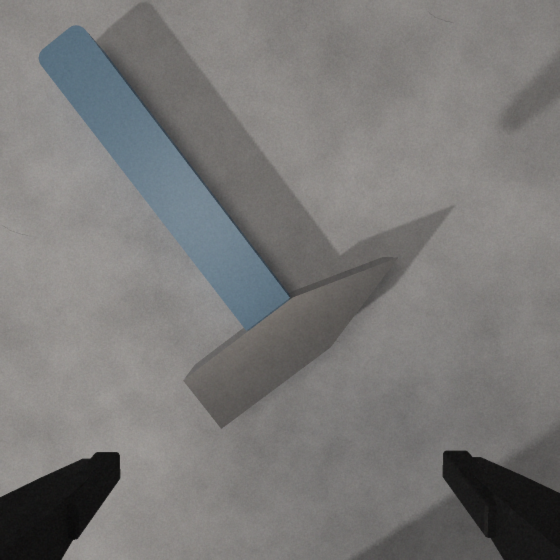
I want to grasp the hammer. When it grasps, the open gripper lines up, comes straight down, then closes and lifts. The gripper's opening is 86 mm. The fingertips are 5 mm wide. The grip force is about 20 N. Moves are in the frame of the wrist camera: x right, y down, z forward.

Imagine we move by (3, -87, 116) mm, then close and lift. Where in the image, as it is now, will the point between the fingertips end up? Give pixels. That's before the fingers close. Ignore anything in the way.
(286, 210)

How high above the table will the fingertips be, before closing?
10 mm

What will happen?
A finger hits the hammer on the way in.

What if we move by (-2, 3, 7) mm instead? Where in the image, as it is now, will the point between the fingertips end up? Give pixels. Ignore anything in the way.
(274, 465)
